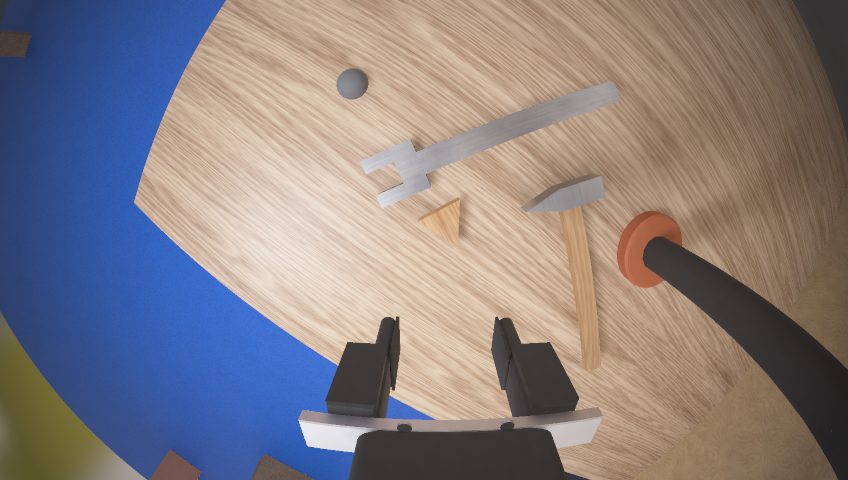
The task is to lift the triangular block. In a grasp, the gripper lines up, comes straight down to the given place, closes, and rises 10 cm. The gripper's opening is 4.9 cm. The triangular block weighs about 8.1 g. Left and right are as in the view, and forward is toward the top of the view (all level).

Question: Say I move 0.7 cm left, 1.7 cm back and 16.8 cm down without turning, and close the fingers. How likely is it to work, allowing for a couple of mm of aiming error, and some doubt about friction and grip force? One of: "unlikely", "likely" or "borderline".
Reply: unlikely

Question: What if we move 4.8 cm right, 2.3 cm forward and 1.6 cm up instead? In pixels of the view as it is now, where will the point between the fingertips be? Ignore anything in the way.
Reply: (551, 310)

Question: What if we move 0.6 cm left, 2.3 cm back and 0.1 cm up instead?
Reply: (435, 368)

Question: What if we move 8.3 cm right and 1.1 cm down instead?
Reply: (584, 318)

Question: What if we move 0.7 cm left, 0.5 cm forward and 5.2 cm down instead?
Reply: (432, 284)

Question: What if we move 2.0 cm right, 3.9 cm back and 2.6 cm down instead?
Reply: (473, 360)

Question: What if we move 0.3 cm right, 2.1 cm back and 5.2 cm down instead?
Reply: (446, 317)

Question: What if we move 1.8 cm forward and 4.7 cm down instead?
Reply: (444, 268)

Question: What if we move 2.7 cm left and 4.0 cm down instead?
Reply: (401, 299)
